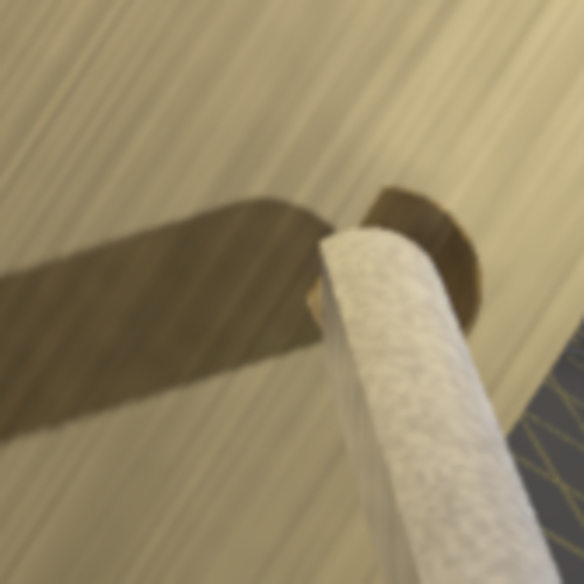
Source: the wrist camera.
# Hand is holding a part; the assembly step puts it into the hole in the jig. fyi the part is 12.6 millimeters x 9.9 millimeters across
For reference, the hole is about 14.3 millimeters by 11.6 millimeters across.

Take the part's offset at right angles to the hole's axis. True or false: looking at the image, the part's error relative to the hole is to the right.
False
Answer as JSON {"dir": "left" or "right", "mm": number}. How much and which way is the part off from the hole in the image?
{"dir": "left", "mm": 2.4}
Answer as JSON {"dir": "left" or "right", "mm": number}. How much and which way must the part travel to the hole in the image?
{"dir": "right", "mm": 2.4}
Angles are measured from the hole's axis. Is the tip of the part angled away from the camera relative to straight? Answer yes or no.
no
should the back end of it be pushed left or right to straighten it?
left
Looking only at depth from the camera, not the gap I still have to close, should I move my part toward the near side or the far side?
Toward the far side.
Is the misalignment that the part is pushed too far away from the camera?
No
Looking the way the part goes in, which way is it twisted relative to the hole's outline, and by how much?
Counterclockwise, 35°
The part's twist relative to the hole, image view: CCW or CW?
CCW
